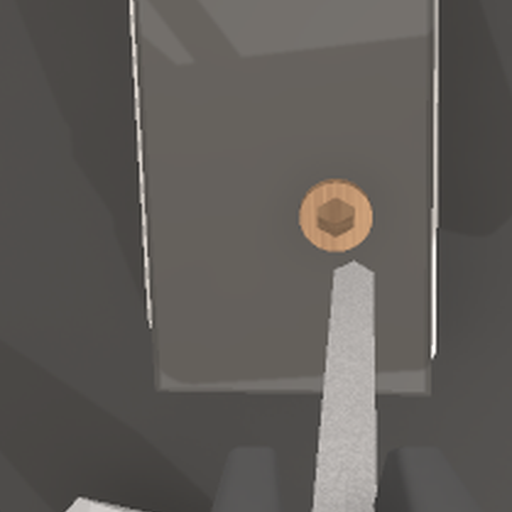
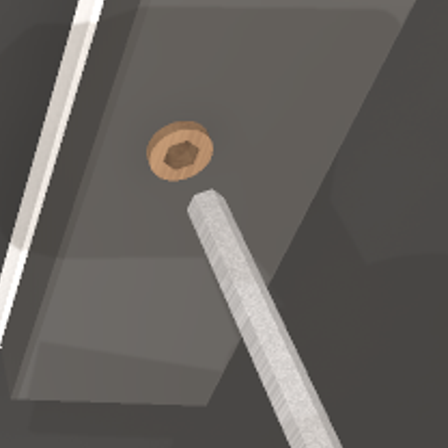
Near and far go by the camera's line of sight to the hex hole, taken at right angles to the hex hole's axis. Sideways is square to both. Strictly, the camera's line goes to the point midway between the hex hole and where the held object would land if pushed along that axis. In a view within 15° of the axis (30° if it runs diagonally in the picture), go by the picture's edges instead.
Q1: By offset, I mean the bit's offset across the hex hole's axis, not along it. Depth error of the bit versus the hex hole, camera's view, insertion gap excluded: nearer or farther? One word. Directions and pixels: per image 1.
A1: farther
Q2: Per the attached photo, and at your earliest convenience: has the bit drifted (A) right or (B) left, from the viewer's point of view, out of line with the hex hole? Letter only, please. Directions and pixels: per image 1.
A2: A
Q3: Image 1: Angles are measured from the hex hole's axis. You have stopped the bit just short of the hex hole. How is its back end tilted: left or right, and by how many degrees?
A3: Left, 3°
